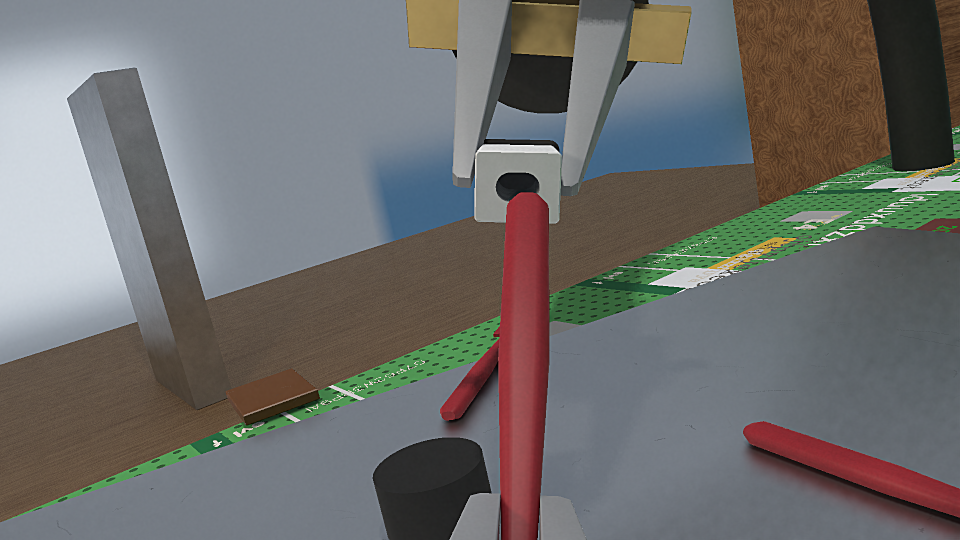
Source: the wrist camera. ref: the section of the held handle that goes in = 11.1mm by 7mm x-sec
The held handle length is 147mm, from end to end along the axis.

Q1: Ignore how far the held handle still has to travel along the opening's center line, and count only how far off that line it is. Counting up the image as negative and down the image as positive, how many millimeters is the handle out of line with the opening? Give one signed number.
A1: +1 mm
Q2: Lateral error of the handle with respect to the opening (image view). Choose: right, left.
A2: Right
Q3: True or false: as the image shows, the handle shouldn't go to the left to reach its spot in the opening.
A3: False
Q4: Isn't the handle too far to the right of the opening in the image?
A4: Yes
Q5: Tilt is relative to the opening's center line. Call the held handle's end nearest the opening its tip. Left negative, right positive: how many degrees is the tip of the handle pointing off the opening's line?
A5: 2°
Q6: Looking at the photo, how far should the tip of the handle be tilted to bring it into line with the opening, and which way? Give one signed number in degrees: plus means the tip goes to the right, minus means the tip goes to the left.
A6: -2°
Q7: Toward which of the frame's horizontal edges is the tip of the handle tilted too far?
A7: Toward the top edge
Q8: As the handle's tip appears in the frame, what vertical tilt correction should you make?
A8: Tip tilted down
